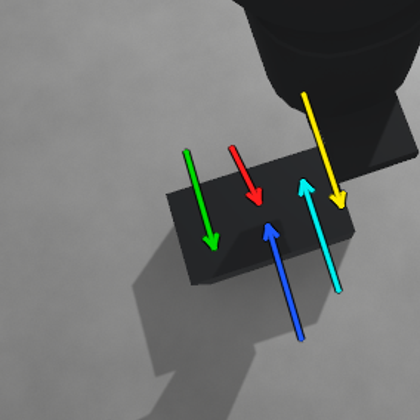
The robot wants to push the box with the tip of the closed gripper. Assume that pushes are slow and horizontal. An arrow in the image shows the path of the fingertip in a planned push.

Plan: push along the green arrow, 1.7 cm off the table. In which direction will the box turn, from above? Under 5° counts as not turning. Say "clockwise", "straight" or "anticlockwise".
anticlockwise

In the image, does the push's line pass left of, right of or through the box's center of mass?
Left of it

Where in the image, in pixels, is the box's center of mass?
(264, 217)

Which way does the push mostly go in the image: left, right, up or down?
down

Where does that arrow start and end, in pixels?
From (186, 151) to (214, 247)
